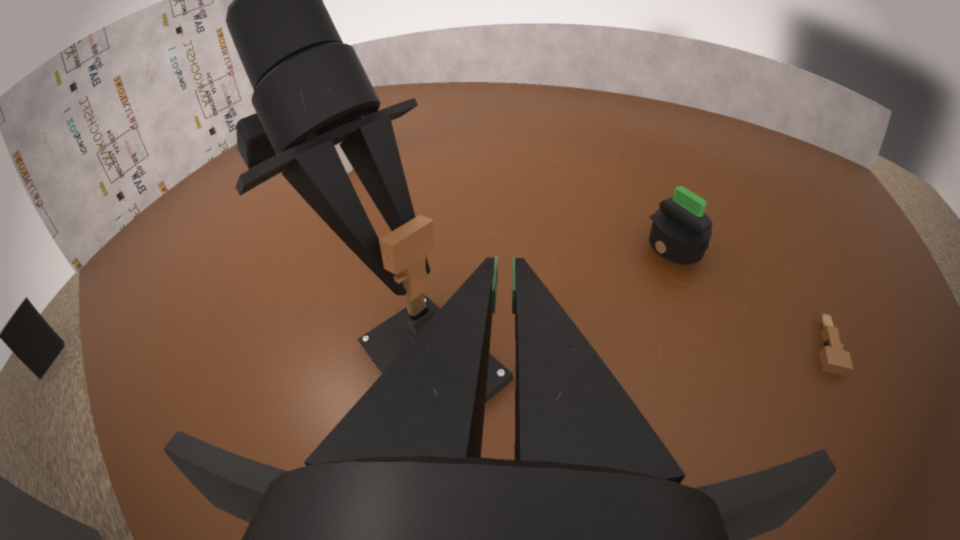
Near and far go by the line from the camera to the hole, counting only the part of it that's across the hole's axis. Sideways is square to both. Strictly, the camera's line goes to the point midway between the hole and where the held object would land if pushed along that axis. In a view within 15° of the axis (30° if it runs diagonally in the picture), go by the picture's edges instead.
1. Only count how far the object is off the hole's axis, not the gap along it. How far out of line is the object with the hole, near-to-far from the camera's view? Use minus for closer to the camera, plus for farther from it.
+2.0 mm
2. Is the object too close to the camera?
No.
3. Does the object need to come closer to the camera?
Yes.
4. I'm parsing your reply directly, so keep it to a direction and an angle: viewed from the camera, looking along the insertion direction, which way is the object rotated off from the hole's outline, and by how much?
counterclockwise 15°
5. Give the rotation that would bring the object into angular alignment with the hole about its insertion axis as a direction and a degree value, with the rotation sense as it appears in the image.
clockwise 15 deg
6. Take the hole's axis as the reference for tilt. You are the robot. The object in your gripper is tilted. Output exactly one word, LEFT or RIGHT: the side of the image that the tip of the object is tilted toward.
LEFT
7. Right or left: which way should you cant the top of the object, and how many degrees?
Left, 8 degrees
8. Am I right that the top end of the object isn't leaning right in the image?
No
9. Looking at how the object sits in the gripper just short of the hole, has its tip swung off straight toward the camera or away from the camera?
Its tip has swung 2° toward the camera.
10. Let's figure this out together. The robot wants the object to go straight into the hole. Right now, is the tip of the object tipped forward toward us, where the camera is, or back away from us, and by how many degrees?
Forward toward us, 2 degrees.
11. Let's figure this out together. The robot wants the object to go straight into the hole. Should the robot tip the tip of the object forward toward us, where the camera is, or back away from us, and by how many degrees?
Back away from us, 2 degrees.
